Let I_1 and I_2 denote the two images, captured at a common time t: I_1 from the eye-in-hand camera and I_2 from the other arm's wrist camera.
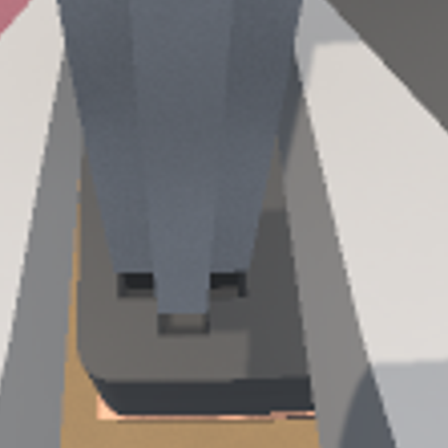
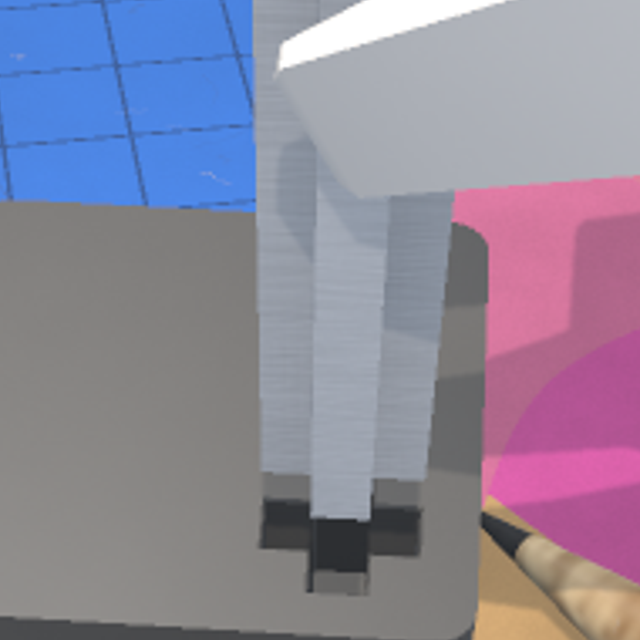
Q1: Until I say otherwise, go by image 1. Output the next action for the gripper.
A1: It's lined up and straight, so guide it straight in.
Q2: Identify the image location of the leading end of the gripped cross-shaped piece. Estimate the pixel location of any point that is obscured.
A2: (180, 252)
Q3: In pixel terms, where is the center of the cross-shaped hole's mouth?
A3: (181, 275)
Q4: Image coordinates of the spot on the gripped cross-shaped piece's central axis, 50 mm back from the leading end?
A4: (179, 113)
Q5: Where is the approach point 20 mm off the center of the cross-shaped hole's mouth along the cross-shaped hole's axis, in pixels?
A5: (180, 239)
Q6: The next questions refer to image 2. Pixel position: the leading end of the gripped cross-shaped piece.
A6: (344, 457)
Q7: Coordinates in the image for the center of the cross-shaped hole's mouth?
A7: (341, 527)
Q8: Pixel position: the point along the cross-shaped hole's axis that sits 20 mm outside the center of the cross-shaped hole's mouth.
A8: (346, 419)
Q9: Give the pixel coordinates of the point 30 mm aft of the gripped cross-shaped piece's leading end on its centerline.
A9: (352, 266)
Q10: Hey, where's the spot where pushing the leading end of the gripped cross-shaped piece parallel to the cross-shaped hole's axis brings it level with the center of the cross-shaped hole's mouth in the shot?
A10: (341, 527)
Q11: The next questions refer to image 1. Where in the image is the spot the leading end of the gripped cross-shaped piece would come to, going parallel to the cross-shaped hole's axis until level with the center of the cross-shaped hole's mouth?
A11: (181, 275)
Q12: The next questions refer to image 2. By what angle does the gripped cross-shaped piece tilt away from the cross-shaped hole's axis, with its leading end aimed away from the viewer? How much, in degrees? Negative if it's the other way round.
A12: 0
